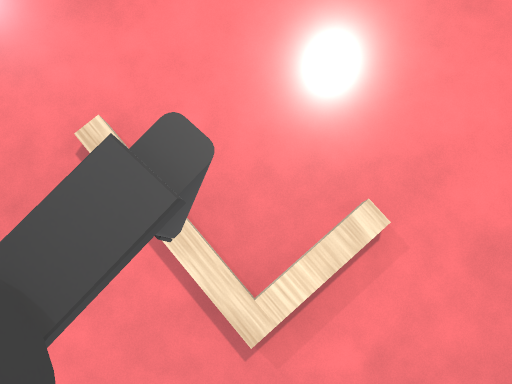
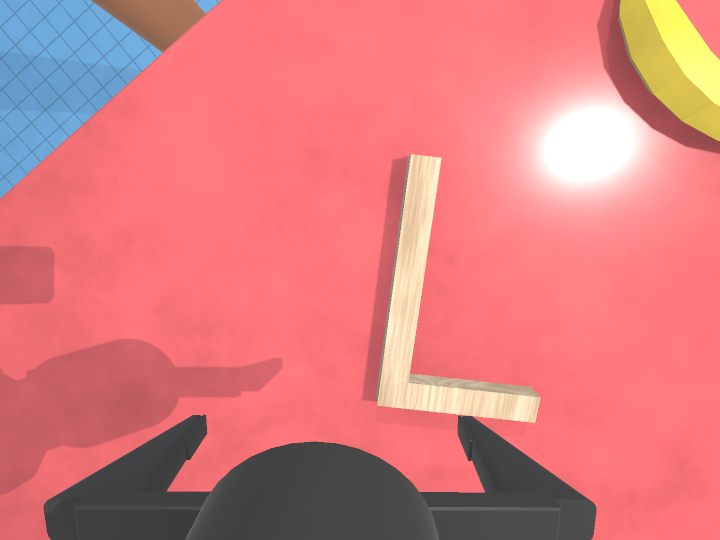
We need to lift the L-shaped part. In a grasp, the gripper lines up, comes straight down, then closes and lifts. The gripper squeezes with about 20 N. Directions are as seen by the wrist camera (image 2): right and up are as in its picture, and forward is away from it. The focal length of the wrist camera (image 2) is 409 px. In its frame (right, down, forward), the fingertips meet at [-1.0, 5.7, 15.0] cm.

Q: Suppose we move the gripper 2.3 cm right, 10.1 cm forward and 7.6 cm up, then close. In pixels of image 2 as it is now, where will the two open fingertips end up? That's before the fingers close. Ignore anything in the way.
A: [305, 238] and [455, 239]

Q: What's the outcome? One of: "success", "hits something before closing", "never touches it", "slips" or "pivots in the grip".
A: never touches it

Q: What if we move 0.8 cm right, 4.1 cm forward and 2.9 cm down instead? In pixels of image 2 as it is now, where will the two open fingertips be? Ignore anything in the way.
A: [256, 452] and [453, 452]

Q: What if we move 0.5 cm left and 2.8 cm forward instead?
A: [219, 399] and [430, 400]
